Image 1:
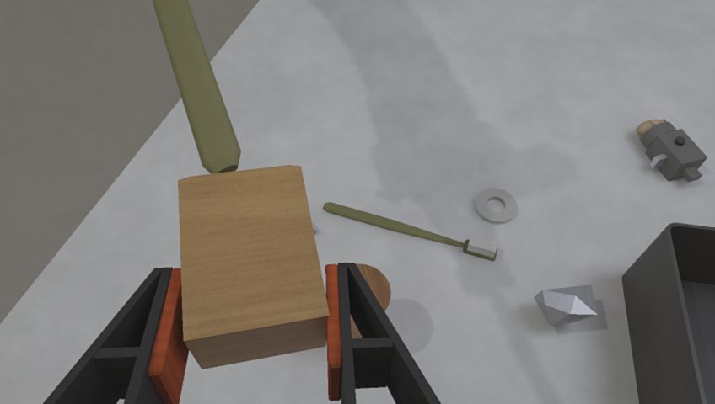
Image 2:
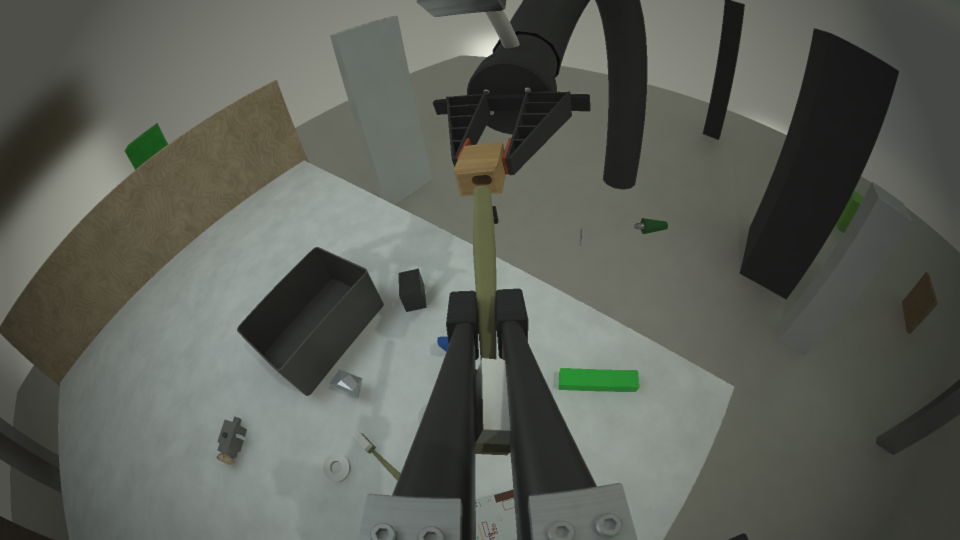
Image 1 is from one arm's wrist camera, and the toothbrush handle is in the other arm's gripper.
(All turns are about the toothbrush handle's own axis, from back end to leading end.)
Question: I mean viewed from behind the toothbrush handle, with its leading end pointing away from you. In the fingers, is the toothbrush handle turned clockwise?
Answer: yes
